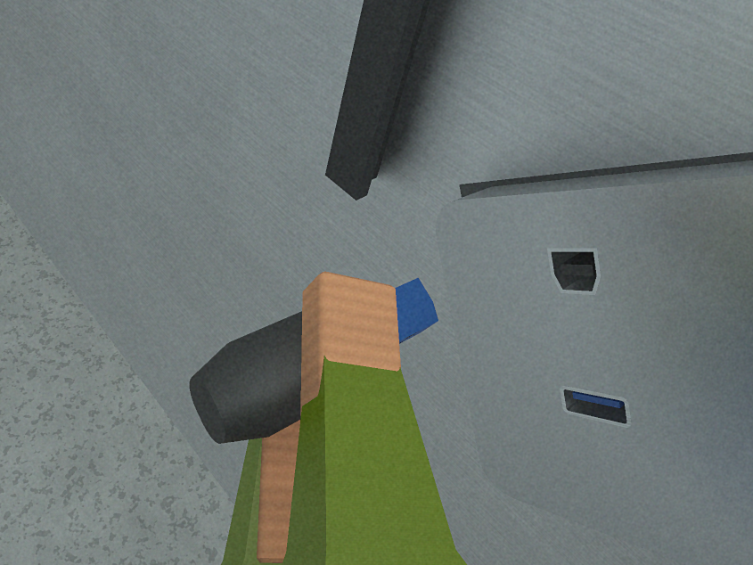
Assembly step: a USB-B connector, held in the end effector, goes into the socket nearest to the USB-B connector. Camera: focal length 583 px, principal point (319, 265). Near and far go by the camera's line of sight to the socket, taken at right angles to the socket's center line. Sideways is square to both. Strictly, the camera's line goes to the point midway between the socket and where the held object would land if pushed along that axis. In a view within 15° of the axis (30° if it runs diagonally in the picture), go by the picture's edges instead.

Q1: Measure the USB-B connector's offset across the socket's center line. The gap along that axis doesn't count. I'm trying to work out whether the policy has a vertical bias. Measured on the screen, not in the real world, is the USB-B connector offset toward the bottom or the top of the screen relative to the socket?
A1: Top

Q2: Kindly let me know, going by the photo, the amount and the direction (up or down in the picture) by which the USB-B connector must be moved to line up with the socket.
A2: Down, 7.9 mm

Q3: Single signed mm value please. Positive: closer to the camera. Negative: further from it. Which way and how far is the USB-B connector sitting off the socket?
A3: -2.4

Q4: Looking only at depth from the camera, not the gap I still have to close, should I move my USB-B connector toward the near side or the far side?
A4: Toward the near side.

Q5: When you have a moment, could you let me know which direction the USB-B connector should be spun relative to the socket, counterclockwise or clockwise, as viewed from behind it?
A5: Clockwise

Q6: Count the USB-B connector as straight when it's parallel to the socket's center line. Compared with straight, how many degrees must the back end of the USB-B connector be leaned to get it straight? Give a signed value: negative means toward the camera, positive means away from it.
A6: -3°

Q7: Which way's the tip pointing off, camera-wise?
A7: Toward the camera.

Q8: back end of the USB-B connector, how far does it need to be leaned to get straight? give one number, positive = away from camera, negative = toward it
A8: -3°
